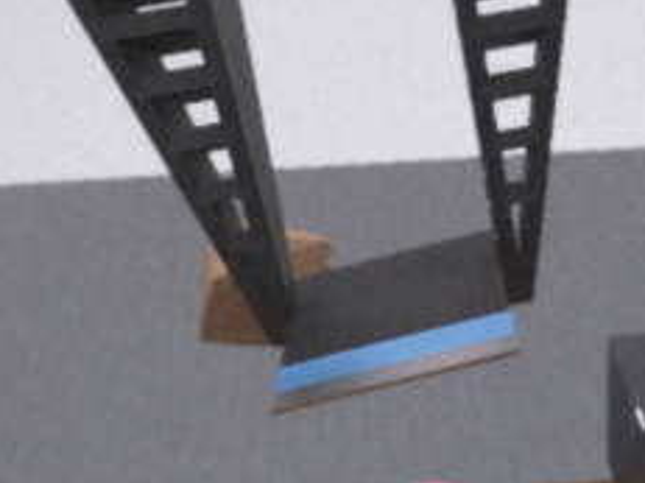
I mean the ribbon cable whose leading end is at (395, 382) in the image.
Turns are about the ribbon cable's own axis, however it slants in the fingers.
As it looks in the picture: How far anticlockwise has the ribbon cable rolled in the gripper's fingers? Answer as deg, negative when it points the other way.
4
